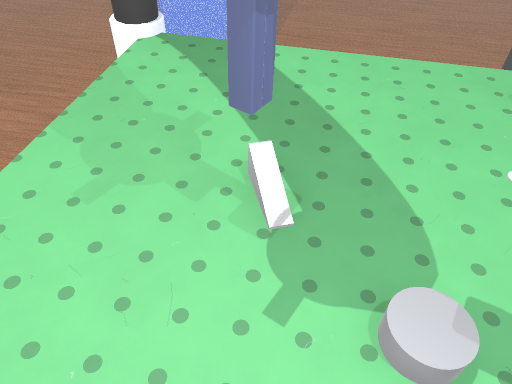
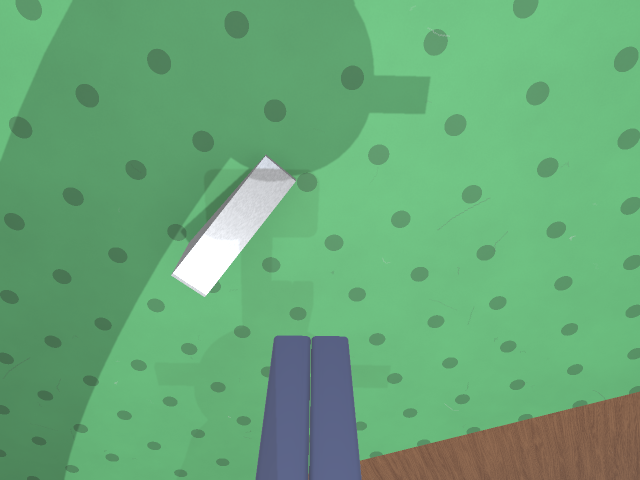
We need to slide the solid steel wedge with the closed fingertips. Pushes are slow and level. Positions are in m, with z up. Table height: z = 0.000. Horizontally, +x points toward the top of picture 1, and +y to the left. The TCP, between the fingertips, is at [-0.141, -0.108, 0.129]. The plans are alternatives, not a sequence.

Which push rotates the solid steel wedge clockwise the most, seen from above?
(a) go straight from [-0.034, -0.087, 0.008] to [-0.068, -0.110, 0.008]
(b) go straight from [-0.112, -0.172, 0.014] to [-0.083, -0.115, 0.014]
(b)
